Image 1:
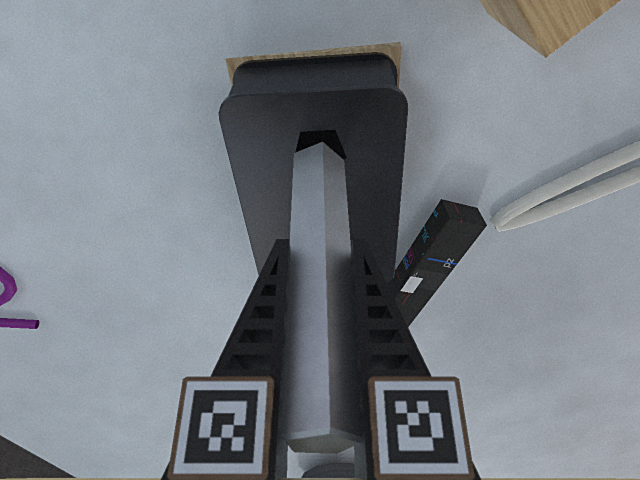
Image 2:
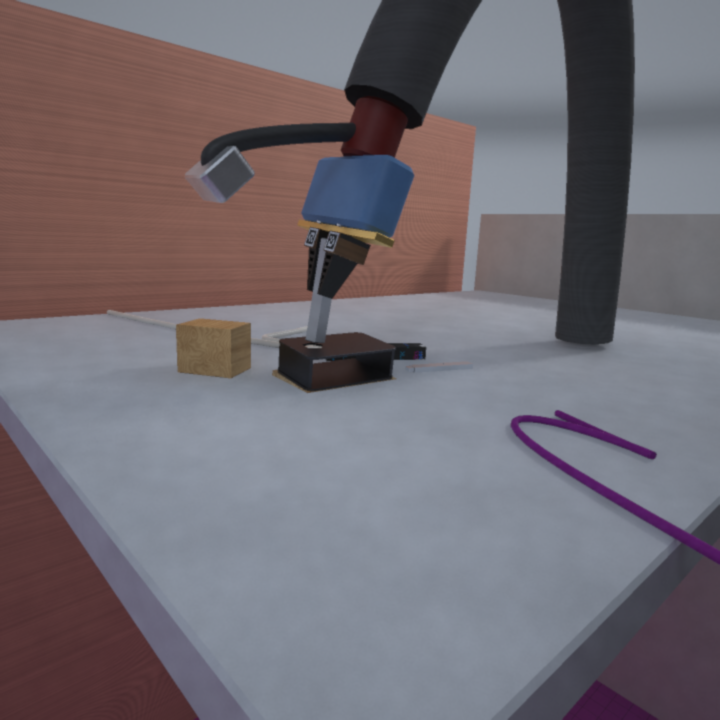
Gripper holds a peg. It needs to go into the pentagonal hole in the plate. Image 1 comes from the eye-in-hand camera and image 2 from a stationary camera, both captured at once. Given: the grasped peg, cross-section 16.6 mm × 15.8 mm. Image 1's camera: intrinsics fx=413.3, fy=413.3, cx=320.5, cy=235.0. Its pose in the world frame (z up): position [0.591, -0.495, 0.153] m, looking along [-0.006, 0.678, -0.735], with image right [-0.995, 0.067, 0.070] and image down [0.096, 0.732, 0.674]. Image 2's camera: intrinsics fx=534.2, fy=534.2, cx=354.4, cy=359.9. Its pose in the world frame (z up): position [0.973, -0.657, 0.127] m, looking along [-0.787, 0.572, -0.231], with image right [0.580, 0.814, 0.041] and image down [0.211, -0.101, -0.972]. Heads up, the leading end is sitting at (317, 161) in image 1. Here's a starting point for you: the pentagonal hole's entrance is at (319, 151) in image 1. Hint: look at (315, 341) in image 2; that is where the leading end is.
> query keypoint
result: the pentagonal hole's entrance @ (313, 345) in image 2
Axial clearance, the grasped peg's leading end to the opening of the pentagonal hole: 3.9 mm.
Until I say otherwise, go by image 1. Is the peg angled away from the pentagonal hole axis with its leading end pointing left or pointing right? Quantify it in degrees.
1° left
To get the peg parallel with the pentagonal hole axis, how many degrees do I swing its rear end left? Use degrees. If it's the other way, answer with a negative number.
1
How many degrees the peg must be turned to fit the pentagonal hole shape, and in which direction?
22° clockwise
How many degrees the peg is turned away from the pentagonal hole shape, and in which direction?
22° counterclockwise
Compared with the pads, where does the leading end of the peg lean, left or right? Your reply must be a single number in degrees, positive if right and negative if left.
-1
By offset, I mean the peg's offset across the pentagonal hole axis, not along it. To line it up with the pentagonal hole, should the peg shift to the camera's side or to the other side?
the camera's side
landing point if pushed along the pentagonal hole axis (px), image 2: (314, 345)
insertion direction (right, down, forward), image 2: [-0.09, 0.95, 0.29]
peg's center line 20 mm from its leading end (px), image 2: (318, 318)
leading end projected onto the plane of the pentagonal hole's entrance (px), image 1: (317, 155)
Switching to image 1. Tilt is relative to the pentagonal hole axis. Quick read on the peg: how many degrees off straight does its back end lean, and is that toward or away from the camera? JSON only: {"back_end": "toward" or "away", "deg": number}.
{"back_end": "away", "deg": 6}
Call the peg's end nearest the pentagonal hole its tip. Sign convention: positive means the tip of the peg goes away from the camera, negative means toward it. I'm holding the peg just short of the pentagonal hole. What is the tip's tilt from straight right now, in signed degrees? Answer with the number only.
-6
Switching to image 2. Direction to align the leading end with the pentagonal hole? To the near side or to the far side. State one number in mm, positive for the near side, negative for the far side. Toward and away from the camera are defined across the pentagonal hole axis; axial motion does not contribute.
0.2
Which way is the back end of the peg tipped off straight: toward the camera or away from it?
The back end is tipped away from the camera.
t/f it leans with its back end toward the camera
false
